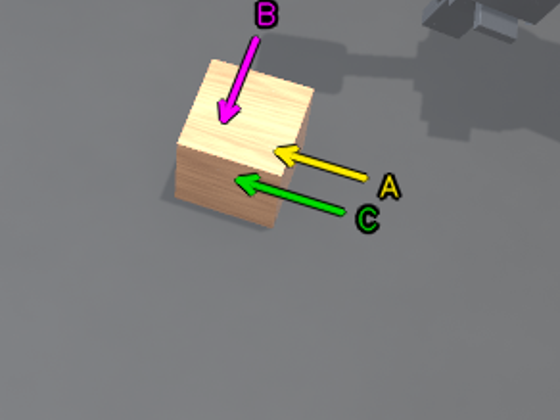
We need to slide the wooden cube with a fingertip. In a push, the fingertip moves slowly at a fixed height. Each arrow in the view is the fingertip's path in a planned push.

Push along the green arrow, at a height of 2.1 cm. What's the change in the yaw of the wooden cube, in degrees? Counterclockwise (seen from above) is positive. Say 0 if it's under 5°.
-31
